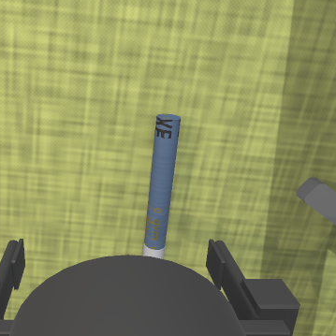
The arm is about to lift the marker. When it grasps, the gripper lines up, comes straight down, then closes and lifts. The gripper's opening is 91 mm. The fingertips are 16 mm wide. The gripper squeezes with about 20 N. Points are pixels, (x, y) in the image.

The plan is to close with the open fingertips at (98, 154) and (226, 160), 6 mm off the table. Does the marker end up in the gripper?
Yes.
